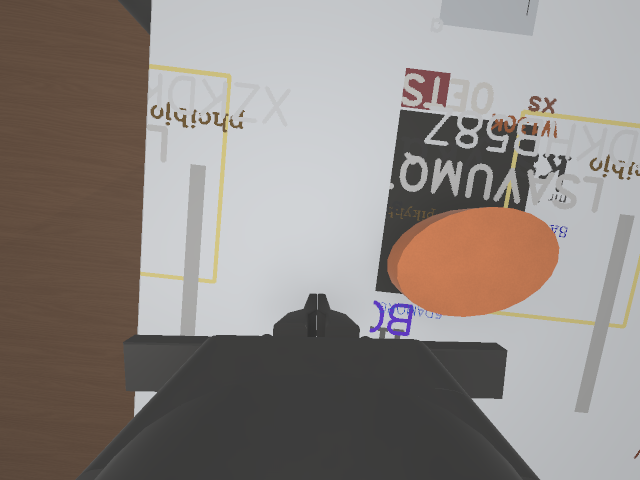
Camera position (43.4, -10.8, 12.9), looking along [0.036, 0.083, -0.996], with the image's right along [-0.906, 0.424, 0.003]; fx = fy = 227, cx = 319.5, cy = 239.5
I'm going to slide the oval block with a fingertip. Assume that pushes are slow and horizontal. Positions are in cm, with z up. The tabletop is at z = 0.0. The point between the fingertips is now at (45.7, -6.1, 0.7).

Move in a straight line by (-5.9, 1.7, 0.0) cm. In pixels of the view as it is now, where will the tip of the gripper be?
(426, 297)

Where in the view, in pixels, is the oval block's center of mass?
(467, 260)

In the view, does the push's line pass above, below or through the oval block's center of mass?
Below it

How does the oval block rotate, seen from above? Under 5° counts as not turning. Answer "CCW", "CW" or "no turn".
CCW

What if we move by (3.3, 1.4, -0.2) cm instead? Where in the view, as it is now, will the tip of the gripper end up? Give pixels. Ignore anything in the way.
(276, 357)

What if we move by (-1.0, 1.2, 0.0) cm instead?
(342, 325)

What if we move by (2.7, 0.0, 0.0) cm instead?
(273, 333)

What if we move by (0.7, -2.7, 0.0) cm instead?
(283, 275)

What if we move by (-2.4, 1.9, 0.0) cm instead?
(370, 325)

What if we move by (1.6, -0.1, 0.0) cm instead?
(289, 323)
